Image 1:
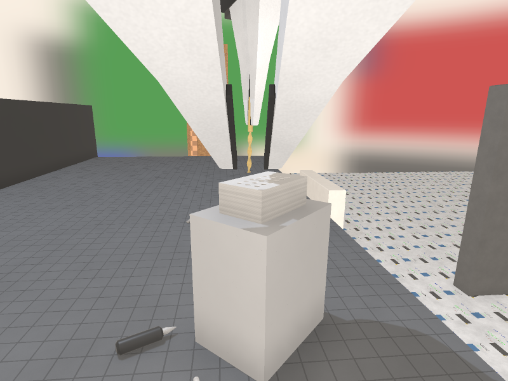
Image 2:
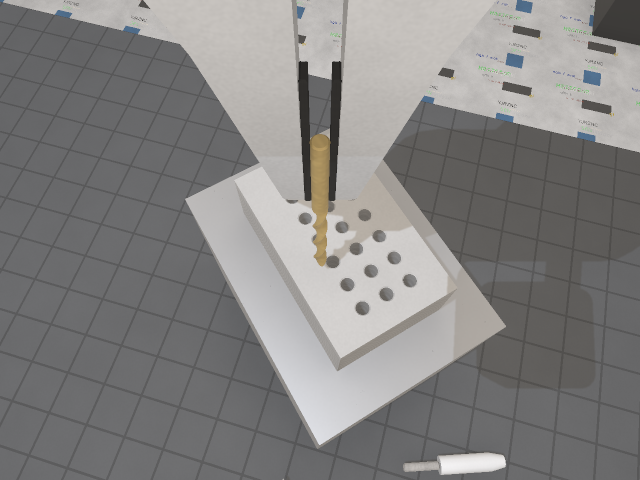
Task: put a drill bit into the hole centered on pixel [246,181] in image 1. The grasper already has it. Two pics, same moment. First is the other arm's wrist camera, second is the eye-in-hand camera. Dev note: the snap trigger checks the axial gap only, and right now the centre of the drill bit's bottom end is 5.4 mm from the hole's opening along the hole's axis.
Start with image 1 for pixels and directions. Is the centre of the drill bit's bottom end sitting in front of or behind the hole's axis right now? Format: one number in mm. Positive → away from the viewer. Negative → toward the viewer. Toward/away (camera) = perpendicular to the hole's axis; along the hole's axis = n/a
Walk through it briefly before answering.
Image 1: bottom at (248, 172), hole at (246, 181)
Image 2: bottom at (320, 261), hole at (347, 284)
Let g be the gap along the axis, d the offset away from image 1's camera, and s the offset to the right in image 1
s ≈ 2.0 mm
In image 1 it looks 7.2 mm out along the axis: 0.98 g + 0.21 d = 7.2
In image 2 it looks -9.1 mm across the axis (right is positive): -0.99 d + 0.16 s = -9.1
Solving: g = 5.3 mm, d = 9.5 mm
Answer: 9.5
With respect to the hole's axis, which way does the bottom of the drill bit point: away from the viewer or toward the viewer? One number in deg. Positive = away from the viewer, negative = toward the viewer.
-1
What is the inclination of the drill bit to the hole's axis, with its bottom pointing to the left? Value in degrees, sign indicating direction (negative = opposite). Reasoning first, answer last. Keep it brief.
Bottom at (248, 172)
30 mm back along its center line: (250, 134)
If it were straight, that would be at (249, 134)
The difference has a component of 1.1 px to the right
At about 1.27 px/mm, that's 1.1 / 1.27 = 0.9 mm
Its top leans asin(0.9 / 30) = 2° that way, so its bottom points to the left
Answer: 2
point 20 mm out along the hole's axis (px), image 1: (246, 155)
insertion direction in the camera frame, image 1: [-0.01, 0.97, 0.24]
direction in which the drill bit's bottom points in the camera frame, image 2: [0.00, 0.42, 0.91]
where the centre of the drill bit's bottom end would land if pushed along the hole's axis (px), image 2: (319, 267)
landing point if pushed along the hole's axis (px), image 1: (248, 178)
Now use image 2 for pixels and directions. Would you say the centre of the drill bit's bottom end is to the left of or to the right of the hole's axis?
left
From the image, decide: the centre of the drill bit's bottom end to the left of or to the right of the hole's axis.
left
